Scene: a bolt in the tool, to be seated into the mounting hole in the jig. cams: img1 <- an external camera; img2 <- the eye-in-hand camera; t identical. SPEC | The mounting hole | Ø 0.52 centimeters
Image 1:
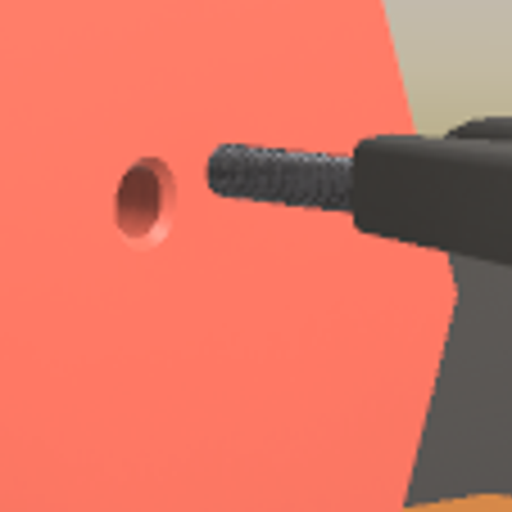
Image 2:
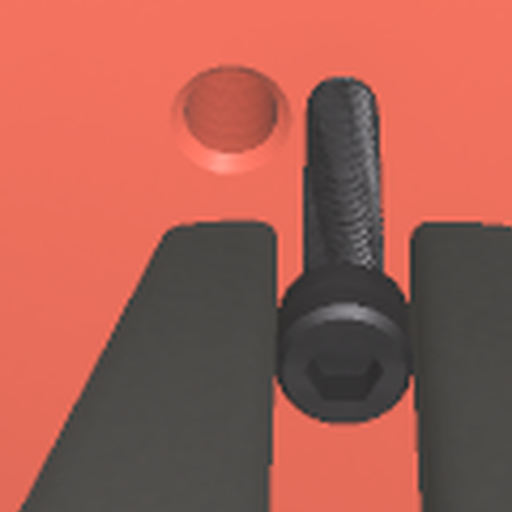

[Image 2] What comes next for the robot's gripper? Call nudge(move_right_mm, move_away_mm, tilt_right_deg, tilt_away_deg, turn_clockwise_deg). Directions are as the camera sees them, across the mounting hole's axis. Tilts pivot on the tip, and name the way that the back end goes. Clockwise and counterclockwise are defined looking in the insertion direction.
nudge(-6.0, 1.9, 1, 1, 0)
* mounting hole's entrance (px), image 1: (146, 203)
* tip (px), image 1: (223, 169)
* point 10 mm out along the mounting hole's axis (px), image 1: (257, 219)
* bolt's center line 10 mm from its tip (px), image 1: (333, 182)
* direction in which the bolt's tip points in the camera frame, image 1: [-0.73, -0.07, 0.68]
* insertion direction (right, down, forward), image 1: [-0.75, -0.09, 0.66]
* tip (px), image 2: (342, 106)
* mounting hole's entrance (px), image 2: (230, 119)
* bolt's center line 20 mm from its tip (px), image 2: (343, 331)
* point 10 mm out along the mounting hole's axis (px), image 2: (226, 225)
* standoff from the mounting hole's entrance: 1.9 mm
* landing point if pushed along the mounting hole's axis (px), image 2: (341, 88)
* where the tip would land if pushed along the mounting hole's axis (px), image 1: (201, 167)
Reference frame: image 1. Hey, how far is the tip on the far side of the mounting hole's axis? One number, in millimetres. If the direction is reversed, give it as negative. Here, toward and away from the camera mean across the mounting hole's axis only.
5.5
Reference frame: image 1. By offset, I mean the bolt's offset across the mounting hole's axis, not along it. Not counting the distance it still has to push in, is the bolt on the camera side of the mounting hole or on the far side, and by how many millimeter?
On the far side, 5.5 mm.
